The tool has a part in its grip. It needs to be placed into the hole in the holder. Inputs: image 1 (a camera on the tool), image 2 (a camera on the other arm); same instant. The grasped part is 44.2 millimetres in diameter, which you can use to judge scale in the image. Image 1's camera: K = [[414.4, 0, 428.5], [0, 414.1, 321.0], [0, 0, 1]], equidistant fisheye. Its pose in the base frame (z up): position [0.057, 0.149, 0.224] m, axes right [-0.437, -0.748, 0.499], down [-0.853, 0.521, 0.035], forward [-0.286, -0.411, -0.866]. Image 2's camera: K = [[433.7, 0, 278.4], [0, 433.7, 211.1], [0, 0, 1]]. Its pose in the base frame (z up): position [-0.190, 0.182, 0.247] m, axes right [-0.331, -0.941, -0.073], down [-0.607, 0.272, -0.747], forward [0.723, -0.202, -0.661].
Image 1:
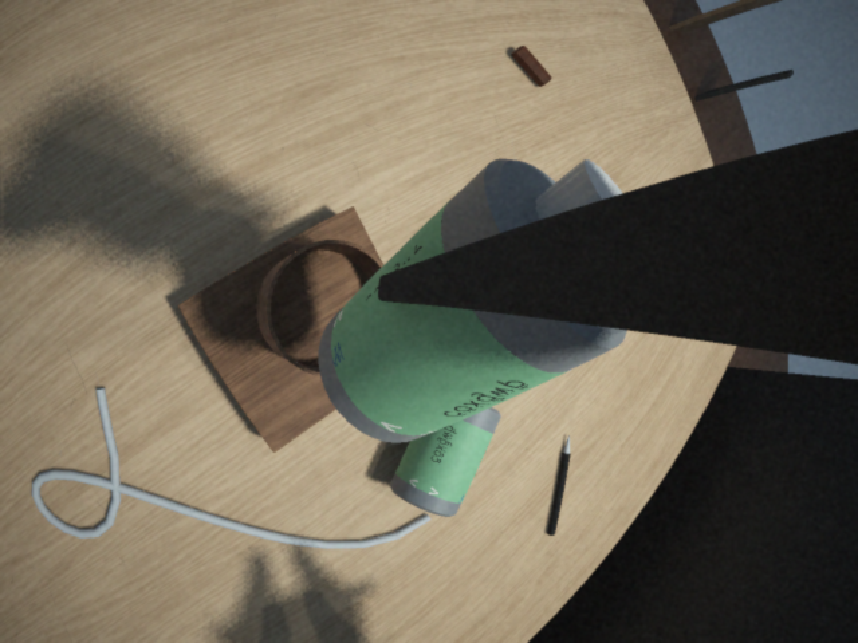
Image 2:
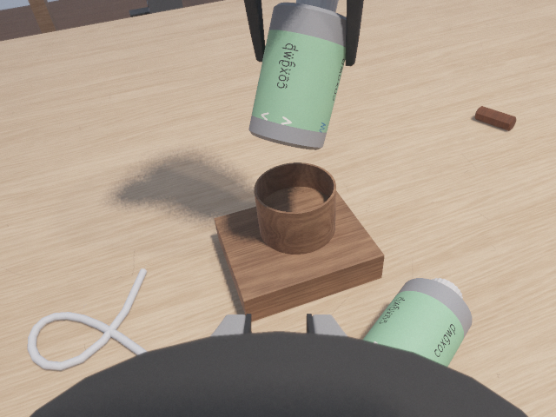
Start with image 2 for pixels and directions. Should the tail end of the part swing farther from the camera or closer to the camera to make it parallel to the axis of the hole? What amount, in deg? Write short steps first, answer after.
If it were straight, the part would be seen about 58° from end-on
It's seen about 84° from end-on
Its tail end leans 84 - 58 = 26° farther from the camera, so its leading end points closer to the camera
Final answer: Closer, 26°

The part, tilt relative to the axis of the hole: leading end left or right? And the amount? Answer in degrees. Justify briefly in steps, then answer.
Leading end at (285, 141)
50 mm back along its center line: (305, 51)
If it were straight, that would be at (278, 56)
The difference has a component of 27.8 px right
At about 1.9 px/mm, that's 27.8 / 1.9 = 14.6 mm
Its tail end leans asin(14.6 / 50) = 17° that way, so its leading end points left
Final answer: Left, 17°

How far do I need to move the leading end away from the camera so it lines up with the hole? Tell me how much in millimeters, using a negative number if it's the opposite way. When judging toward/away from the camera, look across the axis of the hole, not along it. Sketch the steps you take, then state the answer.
Image 2: leading end at (285, 141), hole at (294, 186)
Image 1: leading end at (383, 372), hole at (335, 308)
Let g be the gap along the axis, d the offset away from image 2's camera, and s the offset to the right in image 2
s ≈ -4.0 mm
In image 2 it looks 26.5 mm out along the axis: 0.79 g + 0.62 d + 0.01 s = 26.5
In image 1 it looks 18.7 mm across the axis (down is positive): -0.97 d - 0.24 s = 18.7
Solving: g = 47.9 mm, d = -18.3 mm
Final answer: 18.3
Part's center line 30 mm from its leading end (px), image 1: (446, 329)
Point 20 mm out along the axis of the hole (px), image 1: (351, 309)
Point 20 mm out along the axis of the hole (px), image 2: (293, 162)
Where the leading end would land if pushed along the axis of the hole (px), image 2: (289, 204)
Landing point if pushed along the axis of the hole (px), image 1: (335, 355)

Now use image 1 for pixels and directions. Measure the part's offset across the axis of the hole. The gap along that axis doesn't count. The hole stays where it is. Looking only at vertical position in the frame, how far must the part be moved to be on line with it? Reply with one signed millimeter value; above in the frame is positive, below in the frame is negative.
+18.3 mm

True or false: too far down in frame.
True
